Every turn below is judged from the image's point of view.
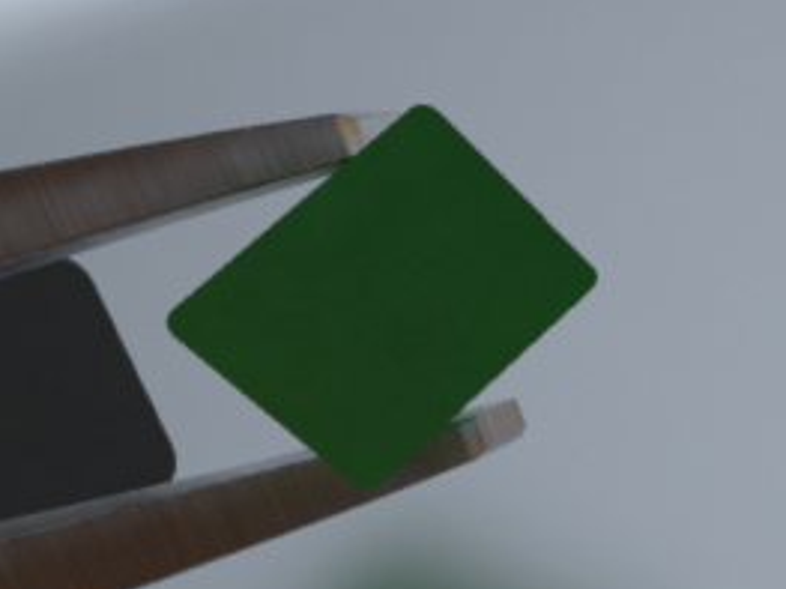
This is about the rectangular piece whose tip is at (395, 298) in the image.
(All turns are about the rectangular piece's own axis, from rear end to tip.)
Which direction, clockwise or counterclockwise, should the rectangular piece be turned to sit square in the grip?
clockwise
